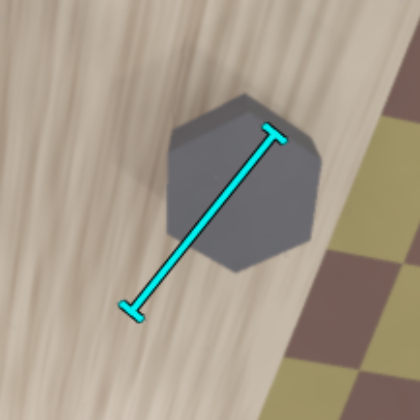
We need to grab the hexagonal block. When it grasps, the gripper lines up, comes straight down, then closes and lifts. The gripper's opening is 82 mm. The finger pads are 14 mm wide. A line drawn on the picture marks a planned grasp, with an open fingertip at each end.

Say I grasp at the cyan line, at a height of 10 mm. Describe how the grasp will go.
A finger hits the hexagonal block on the way in.
